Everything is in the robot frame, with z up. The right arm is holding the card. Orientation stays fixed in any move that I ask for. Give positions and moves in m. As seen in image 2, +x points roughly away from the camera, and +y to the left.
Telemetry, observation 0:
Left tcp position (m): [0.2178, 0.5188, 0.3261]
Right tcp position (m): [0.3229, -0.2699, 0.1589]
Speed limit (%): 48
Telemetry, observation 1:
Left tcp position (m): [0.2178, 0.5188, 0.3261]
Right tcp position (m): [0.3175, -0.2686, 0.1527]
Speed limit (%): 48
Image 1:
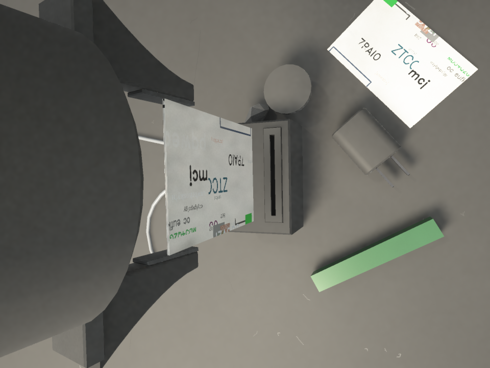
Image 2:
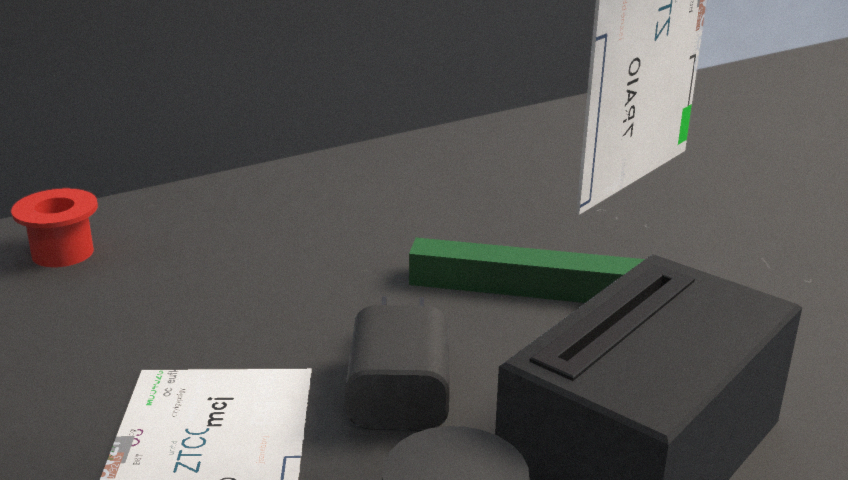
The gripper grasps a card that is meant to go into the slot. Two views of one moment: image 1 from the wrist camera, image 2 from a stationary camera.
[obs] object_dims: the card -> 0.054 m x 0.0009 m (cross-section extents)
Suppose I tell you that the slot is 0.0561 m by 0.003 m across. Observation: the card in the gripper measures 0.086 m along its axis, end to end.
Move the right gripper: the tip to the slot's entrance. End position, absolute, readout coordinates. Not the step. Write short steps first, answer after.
Now at [0.3175, -0.2686, 0.1527]
Move by [0.0005, 0.0001, -0.0403]
x: 0.3175 + 0.0005 = 0.3180
y: -0.2686 + 0.0001 = -0.2685
z: 0.1527 - 0.0403 = 0.1124
Answer: [0.3180, -0.2685, 0.1124]
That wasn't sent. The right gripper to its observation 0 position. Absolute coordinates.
[0.3229, -0.2699, 0.1589]
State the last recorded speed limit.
48%
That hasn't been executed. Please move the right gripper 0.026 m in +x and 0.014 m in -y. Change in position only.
[0.0260, -0.0140, 0.0000]
